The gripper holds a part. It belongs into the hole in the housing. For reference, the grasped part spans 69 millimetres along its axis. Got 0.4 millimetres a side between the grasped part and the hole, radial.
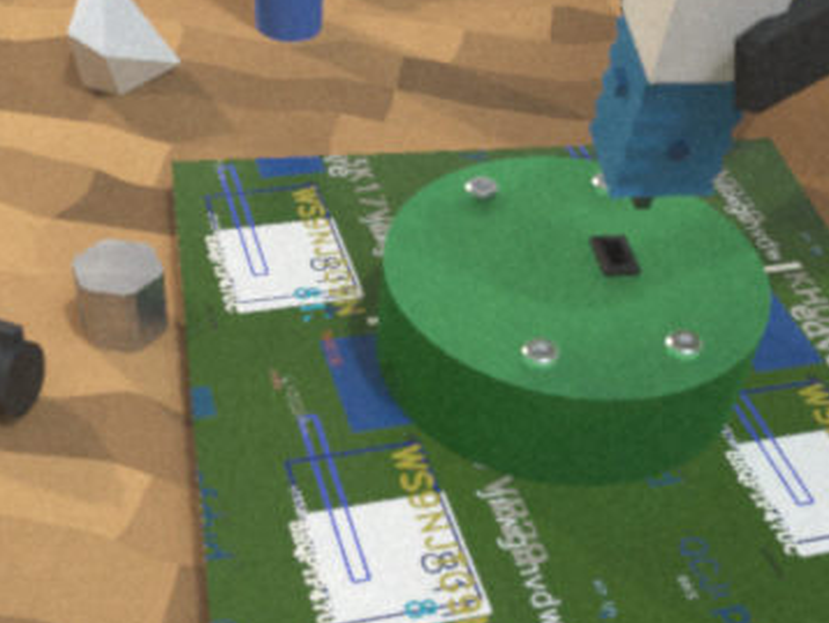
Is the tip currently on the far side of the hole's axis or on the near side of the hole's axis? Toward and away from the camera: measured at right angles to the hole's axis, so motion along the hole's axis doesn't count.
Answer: near side

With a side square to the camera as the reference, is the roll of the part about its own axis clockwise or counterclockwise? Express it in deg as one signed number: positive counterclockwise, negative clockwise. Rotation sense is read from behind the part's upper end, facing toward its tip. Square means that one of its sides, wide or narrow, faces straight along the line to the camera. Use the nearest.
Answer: 25

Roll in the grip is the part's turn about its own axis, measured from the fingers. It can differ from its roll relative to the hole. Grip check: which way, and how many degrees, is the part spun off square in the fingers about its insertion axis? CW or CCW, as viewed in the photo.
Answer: CW 26°

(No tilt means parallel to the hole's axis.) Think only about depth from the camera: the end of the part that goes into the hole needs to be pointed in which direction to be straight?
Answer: Toward the camera

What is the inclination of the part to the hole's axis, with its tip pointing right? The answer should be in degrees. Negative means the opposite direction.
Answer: -3

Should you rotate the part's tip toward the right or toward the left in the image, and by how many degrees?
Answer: Toward the right, 3°

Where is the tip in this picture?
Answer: (637, 196)

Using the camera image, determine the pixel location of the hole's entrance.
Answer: (615, 251)

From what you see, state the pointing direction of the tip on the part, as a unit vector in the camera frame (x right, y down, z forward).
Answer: [-0.06, 0.53, 0.84]

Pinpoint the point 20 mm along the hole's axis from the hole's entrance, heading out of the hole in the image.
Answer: (643, 143)

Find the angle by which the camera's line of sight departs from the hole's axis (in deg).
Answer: 55

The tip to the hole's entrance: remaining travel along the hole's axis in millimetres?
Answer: 17.7 mm

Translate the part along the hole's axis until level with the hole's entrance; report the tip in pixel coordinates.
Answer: (612, 292)
